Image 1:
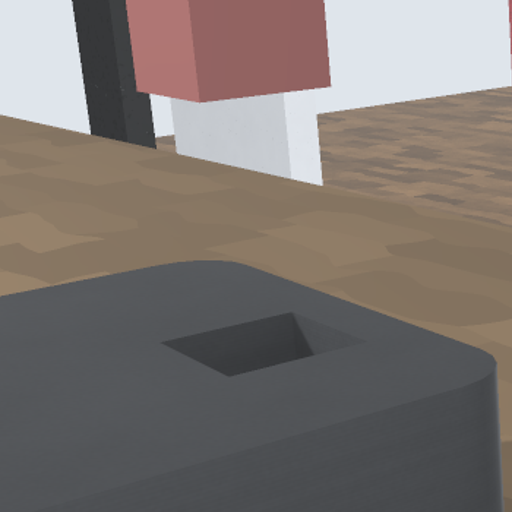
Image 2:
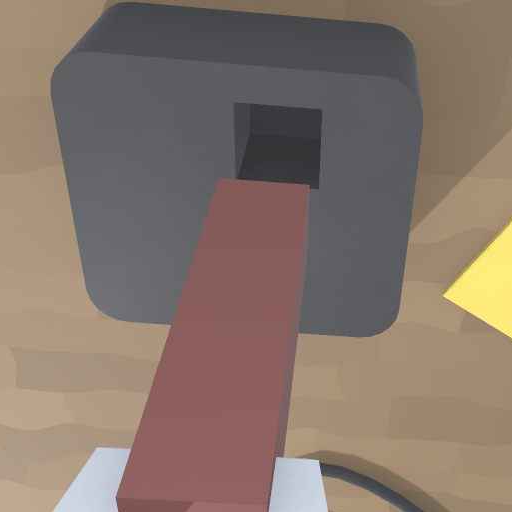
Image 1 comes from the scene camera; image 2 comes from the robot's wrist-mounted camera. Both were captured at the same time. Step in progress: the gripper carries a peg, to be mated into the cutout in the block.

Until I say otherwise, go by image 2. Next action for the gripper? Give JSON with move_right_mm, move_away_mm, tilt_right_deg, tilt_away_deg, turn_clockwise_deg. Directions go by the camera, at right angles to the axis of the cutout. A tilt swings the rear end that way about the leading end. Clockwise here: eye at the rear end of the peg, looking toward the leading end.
{"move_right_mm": -0.6, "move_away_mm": -0.5, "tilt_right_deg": 0, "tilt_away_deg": 0, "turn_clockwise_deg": 0}
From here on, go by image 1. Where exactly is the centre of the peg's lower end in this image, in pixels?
[233, 89]
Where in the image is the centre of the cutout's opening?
[262, 342]
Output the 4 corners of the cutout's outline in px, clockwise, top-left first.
[159, 342], [291, 312], [367, 341], [228, 376]
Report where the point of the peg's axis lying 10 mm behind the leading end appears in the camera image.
[226, 18]
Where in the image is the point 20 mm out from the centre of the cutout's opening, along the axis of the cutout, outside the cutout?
[249, 215]
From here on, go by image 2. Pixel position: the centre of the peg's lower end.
[264, 220]
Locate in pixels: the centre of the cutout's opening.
[277, 147]
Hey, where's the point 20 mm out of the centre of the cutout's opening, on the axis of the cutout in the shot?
[270, 181]
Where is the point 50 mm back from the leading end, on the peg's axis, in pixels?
[237, 352]
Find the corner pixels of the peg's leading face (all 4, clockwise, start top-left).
[219, 177], [309, 184], [306, 260], [222, 254]
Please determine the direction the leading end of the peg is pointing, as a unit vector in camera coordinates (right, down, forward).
[0.00, -0.64, 0.77]
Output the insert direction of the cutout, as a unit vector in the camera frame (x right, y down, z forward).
[0.00, -0.64, 0.77]
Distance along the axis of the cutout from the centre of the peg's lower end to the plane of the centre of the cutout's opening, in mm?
39.0 mm
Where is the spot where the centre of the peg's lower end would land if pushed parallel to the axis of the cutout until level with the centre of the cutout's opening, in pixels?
[279, 149]
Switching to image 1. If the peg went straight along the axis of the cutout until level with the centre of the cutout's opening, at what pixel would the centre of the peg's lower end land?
[260, 343]
